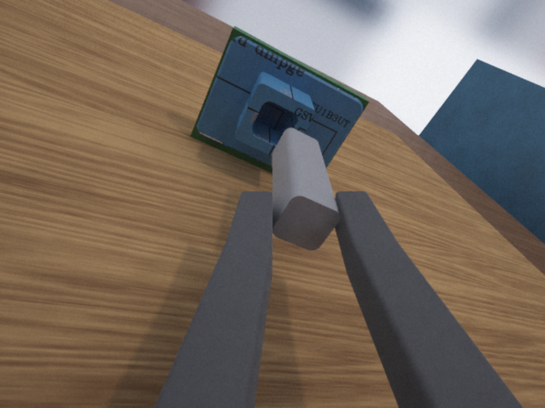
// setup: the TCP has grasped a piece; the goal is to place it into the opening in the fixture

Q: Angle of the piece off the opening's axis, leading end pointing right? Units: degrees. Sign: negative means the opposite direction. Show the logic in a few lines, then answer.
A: Leading end at [295, 150]
50 mm back along its center line: [305, 220]
If it were straight, that would be at [305, 220]
The difference has a component of 0.0 px right
At about 3.54 px/mm, that's 0.0 / 3.54 = 0.0 mm
Its back end leans asin(0.0 / 50) = 0° that way
Answer: 0
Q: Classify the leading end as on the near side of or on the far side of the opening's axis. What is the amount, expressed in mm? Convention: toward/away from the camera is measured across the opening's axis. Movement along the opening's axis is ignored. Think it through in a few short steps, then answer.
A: Leading end at [295, 150], opening at [274, 125]
Gap along the axis ≈ 14.2 mm
Pushed straight in, it lands at [293, 137]
Its miss has a component of 14.0 px to the far side
Scale that way ≈ 2.21 px/mm
Offset = 14.0 / 2.21 = 6.3 mm
Answer: 6.3 mm to the far side
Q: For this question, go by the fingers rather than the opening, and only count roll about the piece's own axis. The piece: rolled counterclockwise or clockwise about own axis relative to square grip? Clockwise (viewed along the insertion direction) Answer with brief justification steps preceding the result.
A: Across its leading end, its midline runs from [278, 142] to [311, 158]
Square in the fingers, that would run from [276, 150] to [314, 150]
So it's rolled about 27° clockwise
Answer: Clockwise
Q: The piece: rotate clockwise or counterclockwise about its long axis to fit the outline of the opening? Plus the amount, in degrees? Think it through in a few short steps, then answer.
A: Across its leading end, its midline runs from [278, 142] to [311, 158]
Matched to the opening, that would run from [278, 142] to [311, 157]
So it's rolled about 0°
Answer: 0 deg
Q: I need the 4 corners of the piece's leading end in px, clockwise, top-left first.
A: [287, 125], [321, 142], [302, 172], [269, 157]
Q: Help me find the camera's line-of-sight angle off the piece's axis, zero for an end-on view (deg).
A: 23
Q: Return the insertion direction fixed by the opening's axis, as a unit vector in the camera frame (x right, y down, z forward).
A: [0.00, -0.54, 0.84]
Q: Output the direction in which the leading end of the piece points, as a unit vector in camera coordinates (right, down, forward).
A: [0.00, -0.54, 0.84]
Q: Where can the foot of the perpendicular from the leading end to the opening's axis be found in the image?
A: [274, 137]
